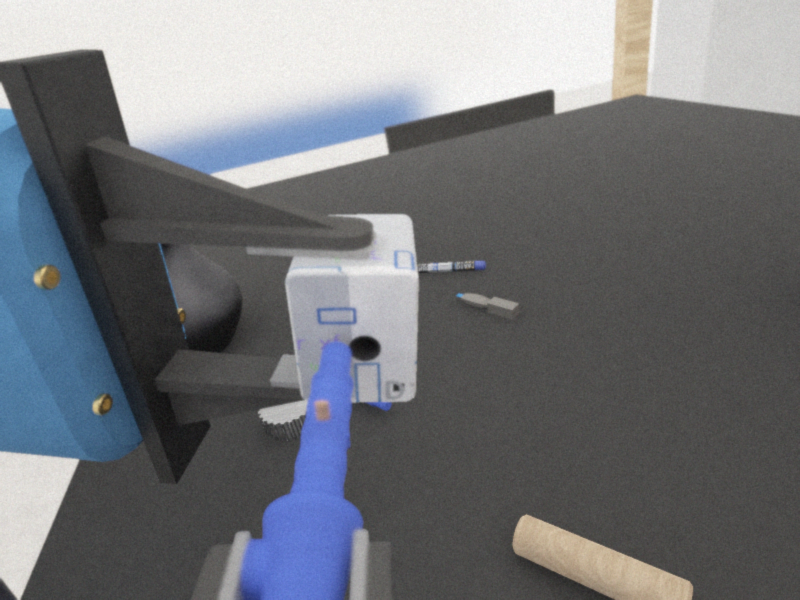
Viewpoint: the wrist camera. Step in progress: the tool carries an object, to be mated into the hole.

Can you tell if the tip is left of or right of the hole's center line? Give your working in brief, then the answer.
Tip at (336, 352), hole at (364, 348)
Gap along the axis ≈ 2.1 mm
Pushed straight in, it lands at (337, 346)
Its miss has a component of 27.2 px left
Scale that way ≈ 4.65 px/mm
Offset = 27.2 / 4.65 = 5.8 mm
Answer: left
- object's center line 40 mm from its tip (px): (312, 530)
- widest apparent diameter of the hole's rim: 33 px
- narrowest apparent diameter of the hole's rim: 26 px
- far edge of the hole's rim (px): (363, 361)
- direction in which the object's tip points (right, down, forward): [-0.02, -0.53, 0.85]
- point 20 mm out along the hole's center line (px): (360, 417)
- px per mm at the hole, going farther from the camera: 3.7
